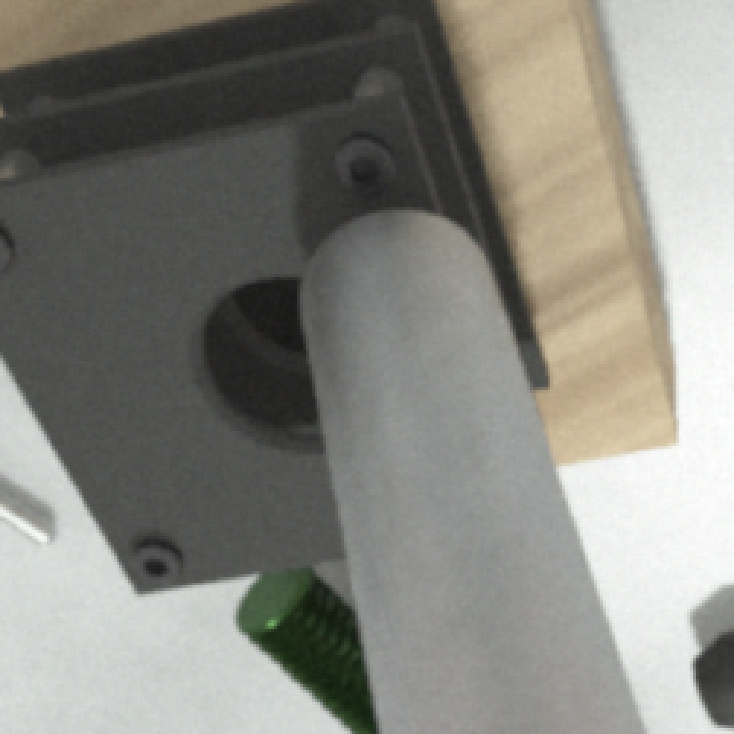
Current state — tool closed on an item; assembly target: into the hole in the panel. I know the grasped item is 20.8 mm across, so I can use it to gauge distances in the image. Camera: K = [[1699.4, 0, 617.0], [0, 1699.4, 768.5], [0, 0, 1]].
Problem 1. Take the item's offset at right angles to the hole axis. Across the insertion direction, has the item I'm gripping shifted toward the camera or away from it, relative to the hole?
It has shifted toward the camera.
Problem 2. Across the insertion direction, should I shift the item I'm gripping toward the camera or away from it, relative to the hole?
I should shift it away from the camera.
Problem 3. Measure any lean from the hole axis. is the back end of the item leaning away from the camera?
no
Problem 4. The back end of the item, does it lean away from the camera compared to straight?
No
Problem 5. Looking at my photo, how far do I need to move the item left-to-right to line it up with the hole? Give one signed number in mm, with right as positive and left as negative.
-9.2 mm
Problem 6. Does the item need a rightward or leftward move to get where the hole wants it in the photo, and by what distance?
Leftward, 9.2 mm
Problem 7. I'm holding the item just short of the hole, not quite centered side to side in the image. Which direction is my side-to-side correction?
Leftward.
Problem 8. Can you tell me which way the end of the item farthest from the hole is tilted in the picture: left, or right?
Right
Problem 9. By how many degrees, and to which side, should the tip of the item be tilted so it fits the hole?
13° to the right
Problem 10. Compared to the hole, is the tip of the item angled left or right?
Left.
